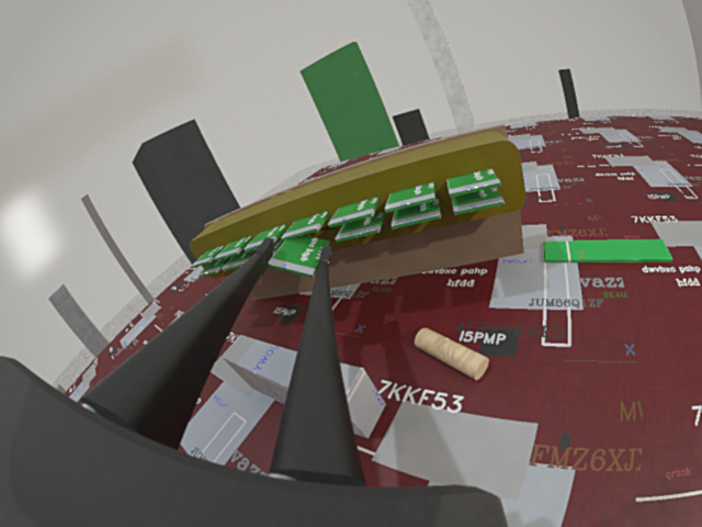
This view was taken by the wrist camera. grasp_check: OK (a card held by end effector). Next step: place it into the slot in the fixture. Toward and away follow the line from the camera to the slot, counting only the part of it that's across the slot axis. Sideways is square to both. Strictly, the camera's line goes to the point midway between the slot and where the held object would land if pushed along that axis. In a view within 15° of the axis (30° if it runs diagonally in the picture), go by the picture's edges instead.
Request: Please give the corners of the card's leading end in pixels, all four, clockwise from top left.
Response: (291, 232), (330, 241), (329, 244), (290, 235)
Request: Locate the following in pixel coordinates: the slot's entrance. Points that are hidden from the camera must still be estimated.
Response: (317, 231)
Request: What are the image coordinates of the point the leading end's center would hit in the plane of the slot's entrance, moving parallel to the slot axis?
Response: (315, 230)
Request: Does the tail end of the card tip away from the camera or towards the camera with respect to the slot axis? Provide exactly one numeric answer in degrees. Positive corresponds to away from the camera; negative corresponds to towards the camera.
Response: -2
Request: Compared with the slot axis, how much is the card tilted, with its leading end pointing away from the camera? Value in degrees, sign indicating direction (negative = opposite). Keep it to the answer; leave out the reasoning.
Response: 2
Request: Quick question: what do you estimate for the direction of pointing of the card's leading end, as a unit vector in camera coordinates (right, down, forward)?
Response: [0.21, -0.56, 0.80]
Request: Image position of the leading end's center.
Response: (310, 238)
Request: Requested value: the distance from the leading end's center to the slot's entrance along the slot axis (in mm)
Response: 10 mm
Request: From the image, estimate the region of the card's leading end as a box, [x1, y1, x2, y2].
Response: [290, 232, 330, 244]
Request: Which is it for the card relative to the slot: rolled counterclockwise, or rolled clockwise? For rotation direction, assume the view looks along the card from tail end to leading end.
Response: Clockwise
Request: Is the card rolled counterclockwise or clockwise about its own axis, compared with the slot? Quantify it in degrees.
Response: Clockwise, 30°
